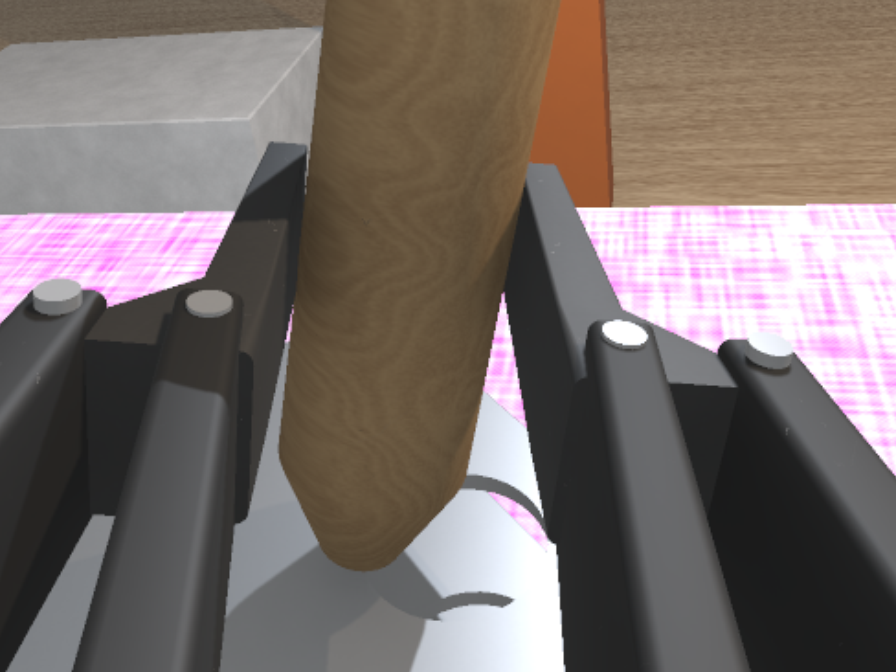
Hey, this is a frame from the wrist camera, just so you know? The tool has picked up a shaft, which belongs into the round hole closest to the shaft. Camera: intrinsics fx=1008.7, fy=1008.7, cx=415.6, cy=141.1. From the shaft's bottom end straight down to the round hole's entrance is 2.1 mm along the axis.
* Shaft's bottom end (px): (360, 538)
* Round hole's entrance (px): (454, 541)
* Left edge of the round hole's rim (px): (363, 560)
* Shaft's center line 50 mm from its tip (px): (398, 291)
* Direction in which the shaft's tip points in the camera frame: [-0.14, 0.91, 0.38]
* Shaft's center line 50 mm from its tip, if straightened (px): (311, 297)
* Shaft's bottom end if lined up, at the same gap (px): (453, 532)
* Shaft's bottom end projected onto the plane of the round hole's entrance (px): (362, 547)

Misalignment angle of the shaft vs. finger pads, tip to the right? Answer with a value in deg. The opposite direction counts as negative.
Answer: -3

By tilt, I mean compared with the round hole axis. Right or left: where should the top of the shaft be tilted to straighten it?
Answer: left

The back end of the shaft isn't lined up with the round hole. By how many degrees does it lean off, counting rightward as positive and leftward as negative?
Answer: +15°

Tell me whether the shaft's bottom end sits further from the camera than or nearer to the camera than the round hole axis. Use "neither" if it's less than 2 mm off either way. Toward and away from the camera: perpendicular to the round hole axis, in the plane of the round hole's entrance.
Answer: Further

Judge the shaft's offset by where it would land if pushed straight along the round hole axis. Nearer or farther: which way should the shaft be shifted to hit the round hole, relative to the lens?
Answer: Nearer
